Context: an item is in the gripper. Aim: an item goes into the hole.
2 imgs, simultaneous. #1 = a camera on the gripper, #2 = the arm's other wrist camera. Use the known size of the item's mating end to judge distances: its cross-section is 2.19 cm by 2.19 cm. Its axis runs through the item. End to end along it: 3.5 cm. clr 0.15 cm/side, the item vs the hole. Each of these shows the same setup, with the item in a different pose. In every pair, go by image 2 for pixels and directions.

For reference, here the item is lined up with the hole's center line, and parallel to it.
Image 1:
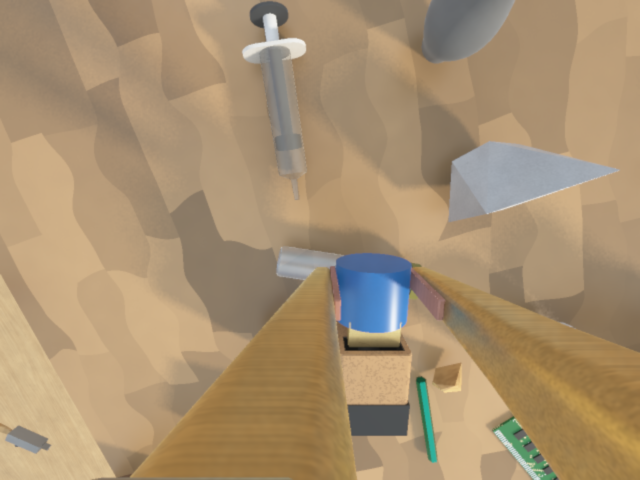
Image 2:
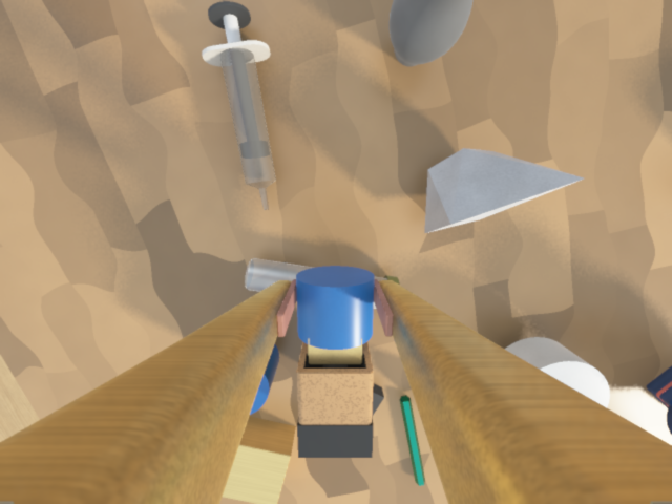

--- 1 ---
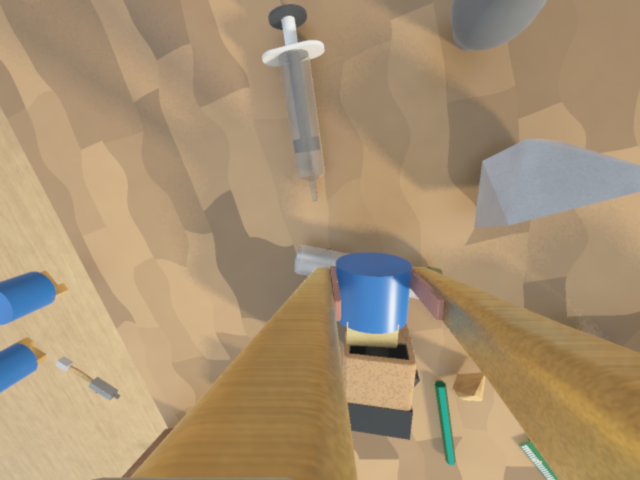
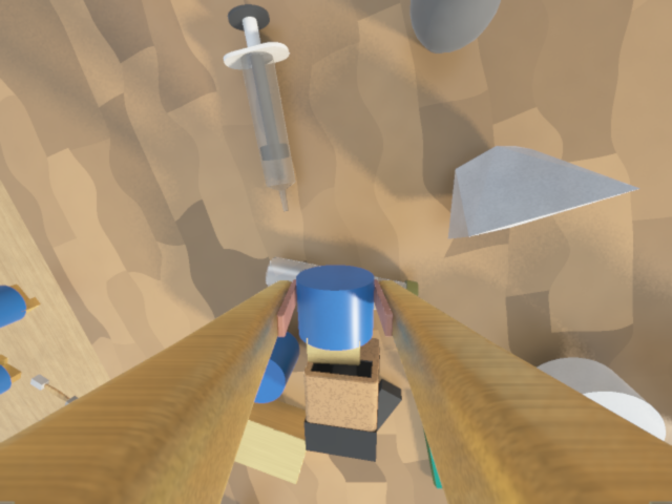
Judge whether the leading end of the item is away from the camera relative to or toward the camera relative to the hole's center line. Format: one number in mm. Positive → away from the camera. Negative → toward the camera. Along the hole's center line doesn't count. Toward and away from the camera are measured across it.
0.9

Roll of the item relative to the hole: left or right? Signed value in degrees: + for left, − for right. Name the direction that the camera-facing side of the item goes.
-4
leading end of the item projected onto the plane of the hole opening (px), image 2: (336,353)
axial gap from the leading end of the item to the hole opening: 2.7 mm

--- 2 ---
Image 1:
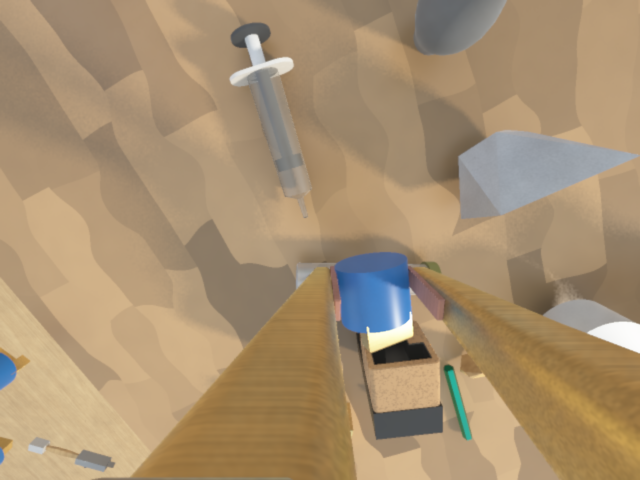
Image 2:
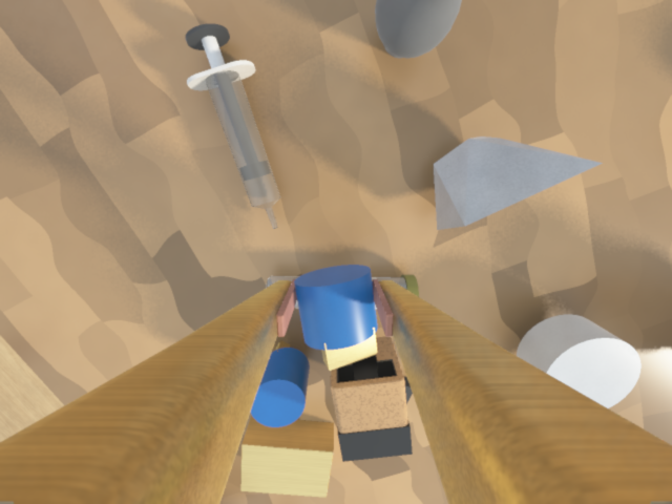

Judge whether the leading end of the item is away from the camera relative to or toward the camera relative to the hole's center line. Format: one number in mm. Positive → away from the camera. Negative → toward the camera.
-2.7

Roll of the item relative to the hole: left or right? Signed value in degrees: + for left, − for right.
-21
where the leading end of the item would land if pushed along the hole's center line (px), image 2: (346,365)
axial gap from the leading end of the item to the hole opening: 8.1 mm

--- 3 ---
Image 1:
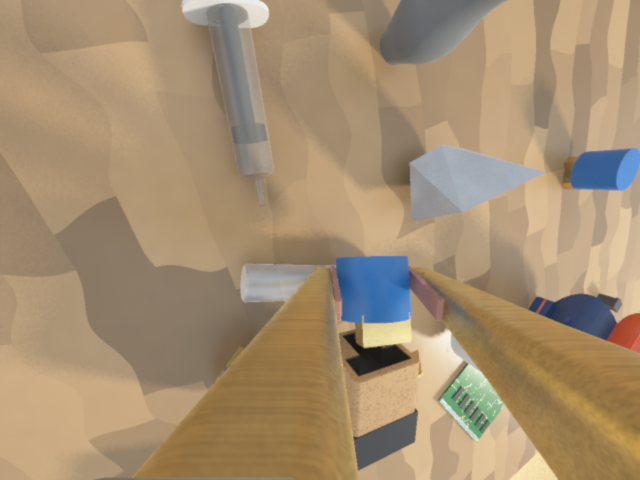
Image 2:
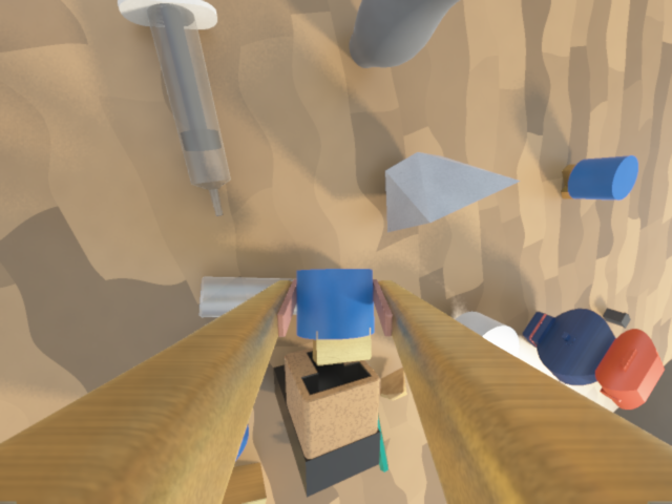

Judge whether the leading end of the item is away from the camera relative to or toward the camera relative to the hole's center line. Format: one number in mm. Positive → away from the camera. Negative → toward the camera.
1.5

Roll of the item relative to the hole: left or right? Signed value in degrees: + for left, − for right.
6
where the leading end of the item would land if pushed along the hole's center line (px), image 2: (336,363)
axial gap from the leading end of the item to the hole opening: 3.8 mm

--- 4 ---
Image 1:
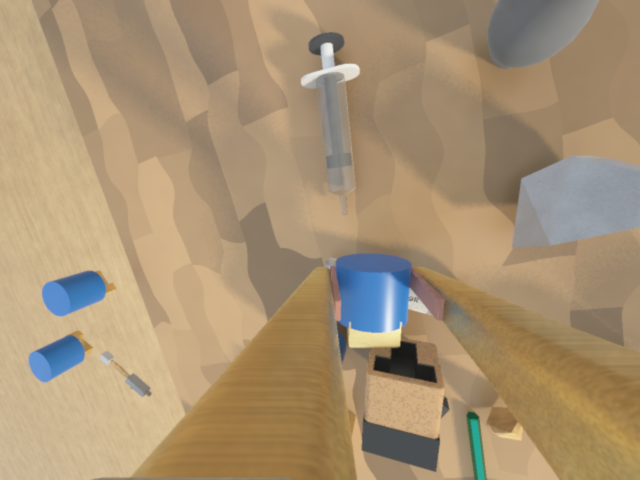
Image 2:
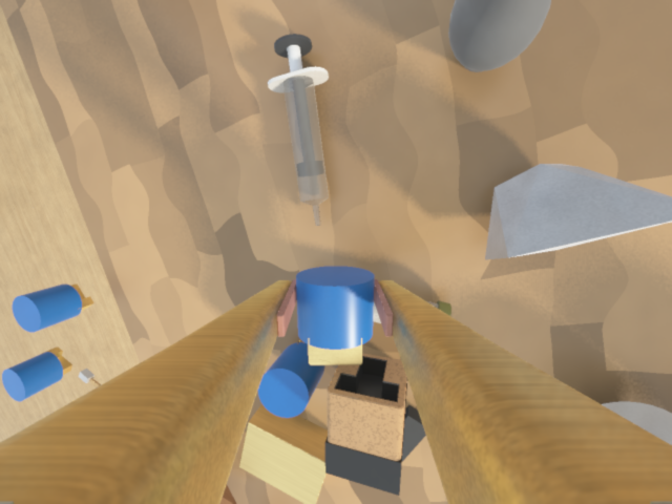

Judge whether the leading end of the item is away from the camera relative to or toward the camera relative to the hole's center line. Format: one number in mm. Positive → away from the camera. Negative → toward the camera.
3.6

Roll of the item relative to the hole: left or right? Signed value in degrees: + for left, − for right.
-16
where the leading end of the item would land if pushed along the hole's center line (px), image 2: (335,368)
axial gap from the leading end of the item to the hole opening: 9.1 mm

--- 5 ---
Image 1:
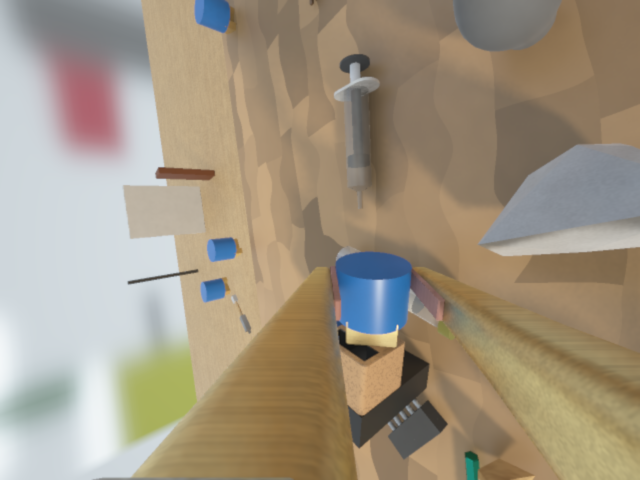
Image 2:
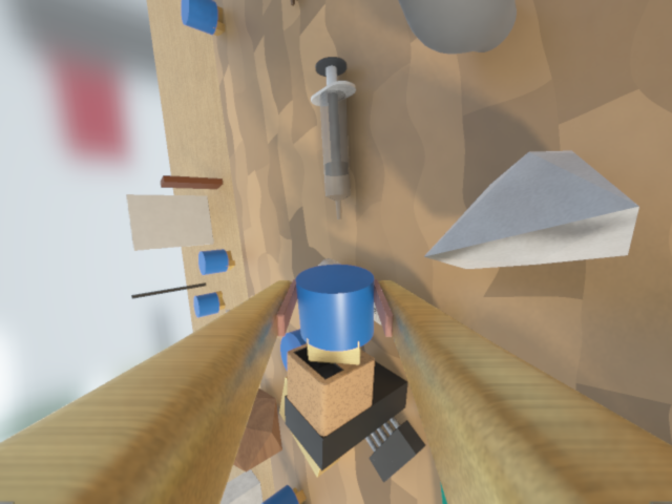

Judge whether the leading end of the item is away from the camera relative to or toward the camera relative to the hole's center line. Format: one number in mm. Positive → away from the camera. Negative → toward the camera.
-2.7

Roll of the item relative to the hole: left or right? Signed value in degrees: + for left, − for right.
-41
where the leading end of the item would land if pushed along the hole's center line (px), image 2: (337,358)
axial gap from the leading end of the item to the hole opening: 6.1 mm
